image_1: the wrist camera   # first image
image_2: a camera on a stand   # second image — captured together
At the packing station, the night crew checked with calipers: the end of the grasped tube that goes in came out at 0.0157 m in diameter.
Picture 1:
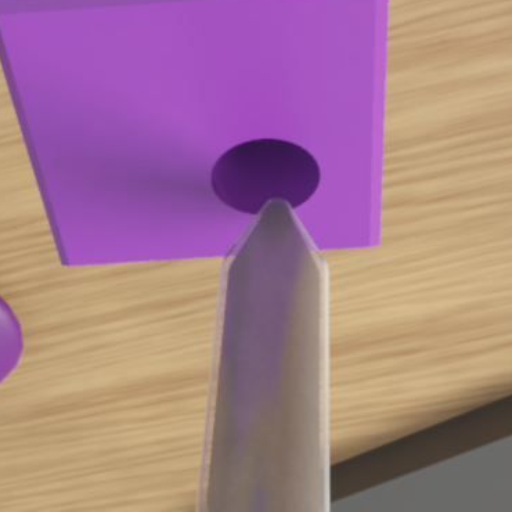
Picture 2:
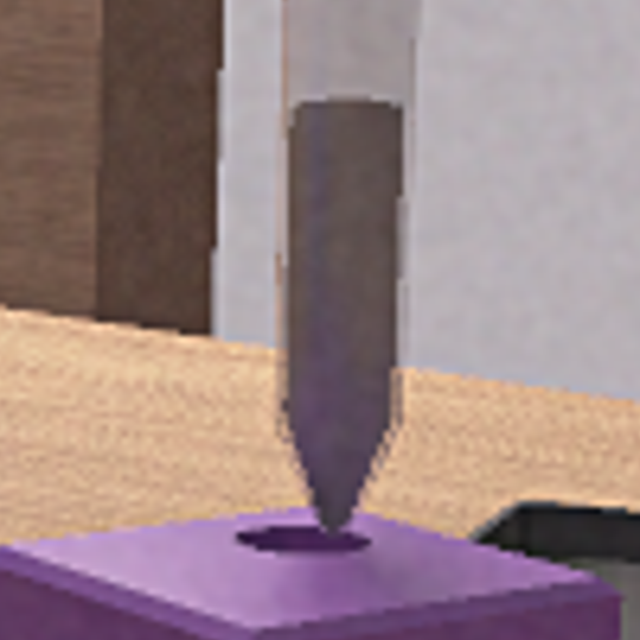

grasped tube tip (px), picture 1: [277, 207]
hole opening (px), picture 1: [265, 178]
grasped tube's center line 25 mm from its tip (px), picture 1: [271, 330]
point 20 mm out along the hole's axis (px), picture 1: [271, 281]
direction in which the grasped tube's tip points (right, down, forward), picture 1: [0.07, -0.66, 0.75]
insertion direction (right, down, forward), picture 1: [-0.02, -0.72, 0.70]
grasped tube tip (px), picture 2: [334, 529]
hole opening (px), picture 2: [302, 540]
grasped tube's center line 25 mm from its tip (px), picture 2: [340, 334]
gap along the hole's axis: 0.4 mm
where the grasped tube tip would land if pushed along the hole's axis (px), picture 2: [334, 532]
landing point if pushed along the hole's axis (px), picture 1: [277, 205]
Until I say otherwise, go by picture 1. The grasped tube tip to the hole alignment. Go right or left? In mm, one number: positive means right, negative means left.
-1.5
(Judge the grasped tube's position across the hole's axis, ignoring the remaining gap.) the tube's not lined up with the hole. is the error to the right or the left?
to the right
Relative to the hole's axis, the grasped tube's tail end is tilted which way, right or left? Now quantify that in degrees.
5 degrees left
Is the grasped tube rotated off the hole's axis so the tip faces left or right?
right
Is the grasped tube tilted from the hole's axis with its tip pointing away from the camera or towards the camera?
away
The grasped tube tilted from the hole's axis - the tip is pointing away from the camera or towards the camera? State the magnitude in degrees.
5 degrees away
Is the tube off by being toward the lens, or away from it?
Away from the lens, 6.3 mm.
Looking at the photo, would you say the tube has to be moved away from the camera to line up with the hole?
No
